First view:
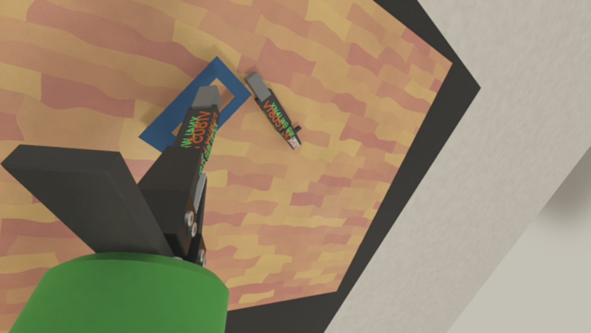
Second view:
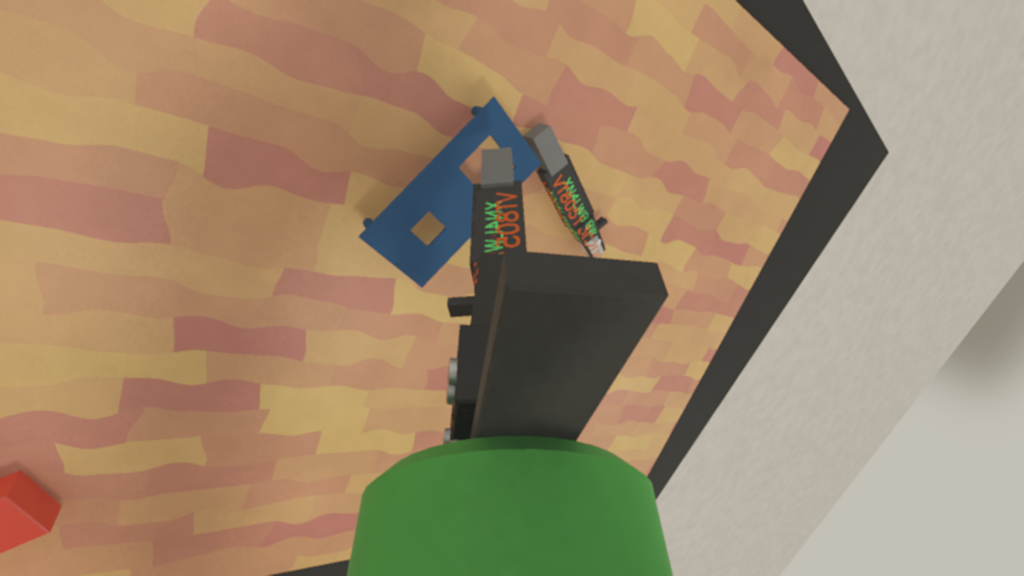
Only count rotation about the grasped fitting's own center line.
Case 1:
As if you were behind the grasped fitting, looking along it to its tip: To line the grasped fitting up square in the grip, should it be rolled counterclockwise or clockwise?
Clockwise

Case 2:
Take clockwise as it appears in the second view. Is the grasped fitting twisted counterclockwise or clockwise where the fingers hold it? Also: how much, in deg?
13° counterclockwise
